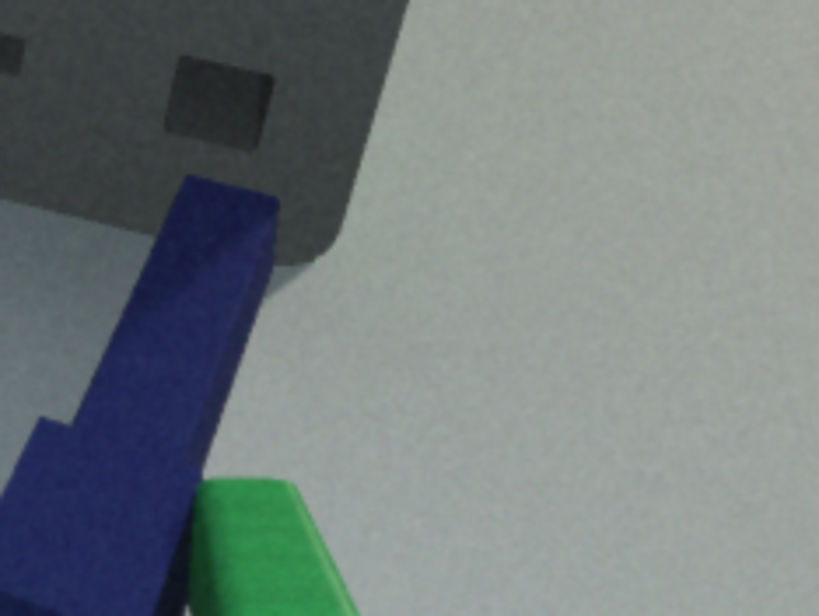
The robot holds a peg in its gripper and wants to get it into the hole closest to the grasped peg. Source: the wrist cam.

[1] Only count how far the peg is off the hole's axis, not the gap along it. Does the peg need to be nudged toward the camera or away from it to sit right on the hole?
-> Toward it
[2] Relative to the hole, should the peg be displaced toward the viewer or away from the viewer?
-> Toward the viewer
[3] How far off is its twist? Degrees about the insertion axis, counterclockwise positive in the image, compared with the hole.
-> +7
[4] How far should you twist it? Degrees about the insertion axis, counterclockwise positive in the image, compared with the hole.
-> -7
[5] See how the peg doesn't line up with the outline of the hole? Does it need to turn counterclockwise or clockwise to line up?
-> clockwise
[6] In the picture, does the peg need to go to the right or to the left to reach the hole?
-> It needs to go to the left.
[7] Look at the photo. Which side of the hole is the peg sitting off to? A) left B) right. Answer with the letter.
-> B
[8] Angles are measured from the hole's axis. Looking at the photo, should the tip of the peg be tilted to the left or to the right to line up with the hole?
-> To the left.
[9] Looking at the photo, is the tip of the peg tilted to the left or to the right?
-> To the right.
